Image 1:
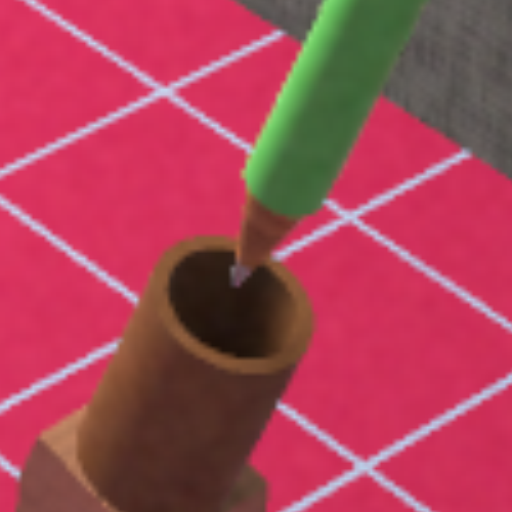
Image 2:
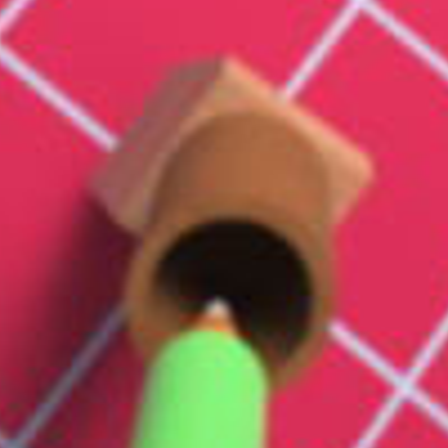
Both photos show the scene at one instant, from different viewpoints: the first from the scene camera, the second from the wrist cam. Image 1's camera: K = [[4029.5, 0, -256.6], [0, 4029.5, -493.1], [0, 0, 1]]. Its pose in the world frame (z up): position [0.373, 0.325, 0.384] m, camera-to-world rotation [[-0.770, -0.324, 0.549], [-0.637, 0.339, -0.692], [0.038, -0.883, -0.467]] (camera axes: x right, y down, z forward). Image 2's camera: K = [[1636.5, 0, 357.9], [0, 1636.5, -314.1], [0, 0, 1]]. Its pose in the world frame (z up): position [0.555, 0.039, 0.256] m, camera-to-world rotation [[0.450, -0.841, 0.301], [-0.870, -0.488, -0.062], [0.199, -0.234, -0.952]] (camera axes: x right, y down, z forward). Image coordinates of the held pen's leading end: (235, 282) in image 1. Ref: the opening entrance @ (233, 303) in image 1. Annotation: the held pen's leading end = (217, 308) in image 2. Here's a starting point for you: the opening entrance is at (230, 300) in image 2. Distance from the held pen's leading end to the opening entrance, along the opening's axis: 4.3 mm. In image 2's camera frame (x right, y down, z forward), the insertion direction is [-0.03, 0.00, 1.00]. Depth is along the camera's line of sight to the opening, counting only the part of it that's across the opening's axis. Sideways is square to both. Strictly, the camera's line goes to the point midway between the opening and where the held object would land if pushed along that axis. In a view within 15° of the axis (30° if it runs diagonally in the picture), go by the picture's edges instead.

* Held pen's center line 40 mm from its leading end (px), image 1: (355, 42)
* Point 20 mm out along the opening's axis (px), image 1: (291, 188)
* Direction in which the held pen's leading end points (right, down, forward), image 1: [-0.23, 0.74, 0.63]
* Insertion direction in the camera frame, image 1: [-0.23, 0.74, 0.63]
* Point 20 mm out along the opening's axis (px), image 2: (218, 397)
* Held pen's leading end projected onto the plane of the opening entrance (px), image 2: (220, 290)
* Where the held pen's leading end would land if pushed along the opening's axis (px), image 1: (223, 306)
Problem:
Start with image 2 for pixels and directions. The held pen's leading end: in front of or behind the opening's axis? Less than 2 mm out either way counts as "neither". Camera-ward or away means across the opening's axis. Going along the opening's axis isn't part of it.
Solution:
neither
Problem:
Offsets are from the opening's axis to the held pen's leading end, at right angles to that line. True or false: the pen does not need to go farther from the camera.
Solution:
False
